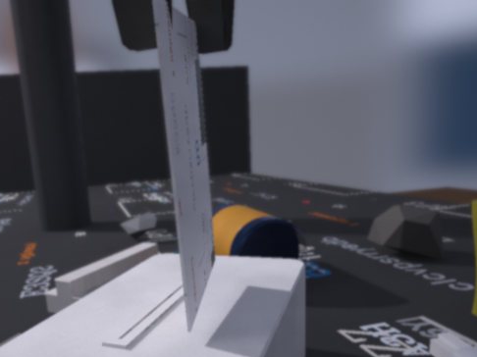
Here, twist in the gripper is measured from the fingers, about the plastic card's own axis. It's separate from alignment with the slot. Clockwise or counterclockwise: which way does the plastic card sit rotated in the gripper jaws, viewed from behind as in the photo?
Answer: Counterclockwise
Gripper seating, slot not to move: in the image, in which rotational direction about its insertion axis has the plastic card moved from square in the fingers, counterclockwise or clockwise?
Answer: Counterclockwise
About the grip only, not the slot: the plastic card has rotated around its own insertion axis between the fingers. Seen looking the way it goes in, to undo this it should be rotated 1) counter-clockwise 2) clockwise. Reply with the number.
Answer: 2
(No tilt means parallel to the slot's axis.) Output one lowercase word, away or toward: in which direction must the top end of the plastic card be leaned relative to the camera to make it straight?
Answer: away
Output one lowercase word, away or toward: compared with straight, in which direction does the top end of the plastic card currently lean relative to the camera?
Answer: toward
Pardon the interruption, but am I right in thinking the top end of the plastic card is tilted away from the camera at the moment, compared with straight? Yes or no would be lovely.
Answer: No
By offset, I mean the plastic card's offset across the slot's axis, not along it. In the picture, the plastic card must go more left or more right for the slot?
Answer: More left
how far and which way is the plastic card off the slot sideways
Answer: 15.7 mm right
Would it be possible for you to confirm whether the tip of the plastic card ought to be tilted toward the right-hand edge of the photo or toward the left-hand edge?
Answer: It ought to be tilted toward the left-hand edge.
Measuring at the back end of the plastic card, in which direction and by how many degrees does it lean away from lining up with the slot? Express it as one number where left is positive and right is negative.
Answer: +2°
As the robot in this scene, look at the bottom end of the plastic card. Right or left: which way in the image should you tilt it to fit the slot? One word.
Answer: left
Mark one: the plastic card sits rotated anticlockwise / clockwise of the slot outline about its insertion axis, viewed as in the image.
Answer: anticlockwise
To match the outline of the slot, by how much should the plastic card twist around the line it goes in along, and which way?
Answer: Clockwise, 10°.
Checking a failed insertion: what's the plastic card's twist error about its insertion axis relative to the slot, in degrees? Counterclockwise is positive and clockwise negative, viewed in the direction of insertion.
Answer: 10°
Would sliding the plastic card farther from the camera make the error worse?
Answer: No
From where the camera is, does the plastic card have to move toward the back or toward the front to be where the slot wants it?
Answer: back
